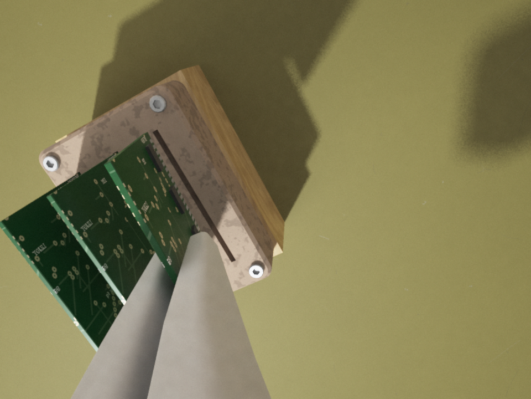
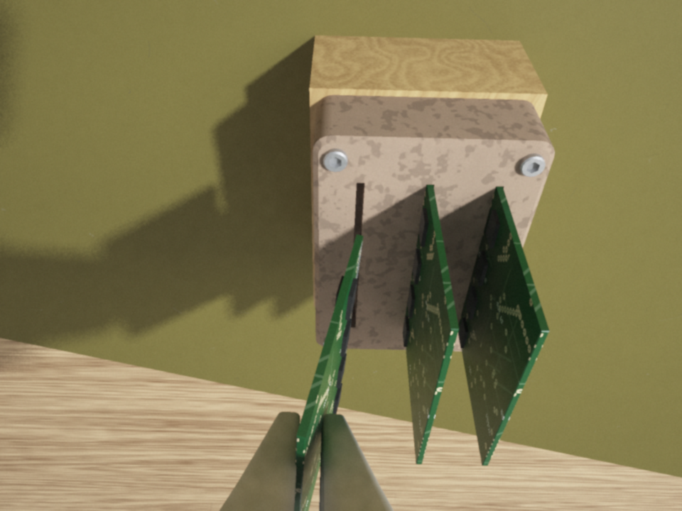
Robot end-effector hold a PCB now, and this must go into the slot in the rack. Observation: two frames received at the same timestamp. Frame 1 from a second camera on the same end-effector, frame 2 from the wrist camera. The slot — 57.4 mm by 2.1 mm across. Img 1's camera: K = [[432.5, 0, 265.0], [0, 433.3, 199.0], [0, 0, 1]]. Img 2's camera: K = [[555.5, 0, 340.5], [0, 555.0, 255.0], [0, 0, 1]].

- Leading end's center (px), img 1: (187, 210)
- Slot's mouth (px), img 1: (196, 199)
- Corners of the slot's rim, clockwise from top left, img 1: (152, 133), (157, 130), (235, 259), (230, 261)
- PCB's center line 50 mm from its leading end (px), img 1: (175, 276)
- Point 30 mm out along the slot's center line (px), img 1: (175, 233)
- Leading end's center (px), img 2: (349, 313)
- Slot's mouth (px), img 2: (355, 264)
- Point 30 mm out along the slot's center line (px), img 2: (356, 350)
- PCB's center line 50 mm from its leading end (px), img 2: (298, 500)
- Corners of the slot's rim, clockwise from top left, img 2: (356, 184), (364, 184), (355, 326), (349, 326)
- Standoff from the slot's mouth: 16.9 mm
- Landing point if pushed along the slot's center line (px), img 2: (349, 268)
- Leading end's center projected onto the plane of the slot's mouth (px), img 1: (198, 193)
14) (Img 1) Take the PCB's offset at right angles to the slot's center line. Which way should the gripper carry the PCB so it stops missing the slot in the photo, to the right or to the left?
It should carry it to the left.
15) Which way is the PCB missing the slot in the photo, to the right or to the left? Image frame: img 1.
It's missing it to the right.
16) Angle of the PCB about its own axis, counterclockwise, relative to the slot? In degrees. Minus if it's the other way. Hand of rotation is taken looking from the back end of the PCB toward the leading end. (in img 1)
-3
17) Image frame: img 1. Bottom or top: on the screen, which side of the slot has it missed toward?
top
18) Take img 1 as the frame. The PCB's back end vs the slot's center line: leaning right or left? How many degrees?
Right, 11 deg
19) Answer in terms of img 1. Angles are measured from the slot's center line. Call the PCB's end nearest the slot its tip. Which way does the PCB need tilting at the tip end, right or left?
Right
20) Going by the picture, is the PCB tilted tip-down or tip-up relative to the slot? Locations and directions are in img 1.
tip-down
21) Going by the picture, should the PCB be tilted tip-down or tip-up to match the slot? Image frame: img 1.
tip-up
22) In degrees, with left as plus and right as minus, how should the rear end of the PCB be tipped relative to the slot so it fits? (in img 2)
-12°
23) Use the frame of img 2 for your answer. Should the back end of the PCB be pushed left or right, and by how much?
Right, 12°
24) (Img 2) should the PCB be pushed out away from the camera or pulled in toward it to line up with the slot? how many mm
pulled in toward the camera, 1.5 mm
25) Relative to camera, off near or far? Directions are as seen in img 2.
Far
